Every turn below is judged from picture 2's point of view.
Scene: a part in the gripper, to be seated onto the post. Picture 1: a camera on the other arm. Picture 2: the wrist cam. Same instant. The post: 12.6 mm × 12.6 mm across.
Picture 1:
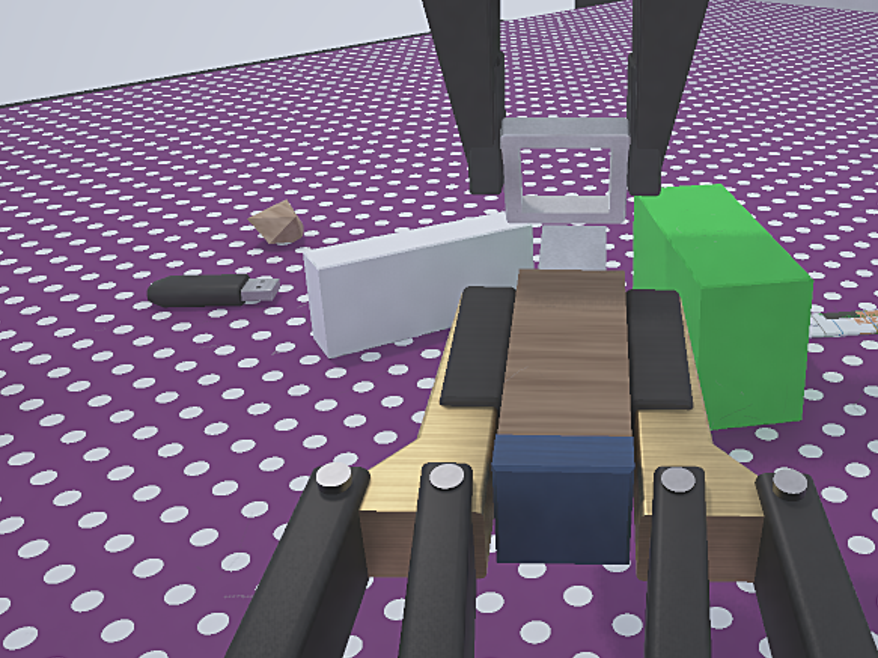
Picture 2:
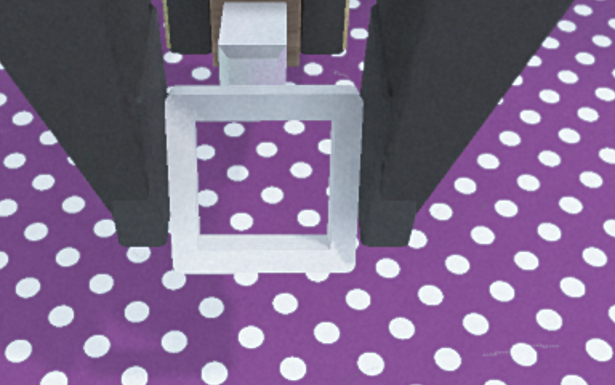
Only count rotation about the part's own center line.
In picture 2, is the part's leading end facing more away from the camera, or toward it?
away
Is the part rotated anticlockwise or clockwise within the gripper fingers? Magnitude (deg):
0.0°
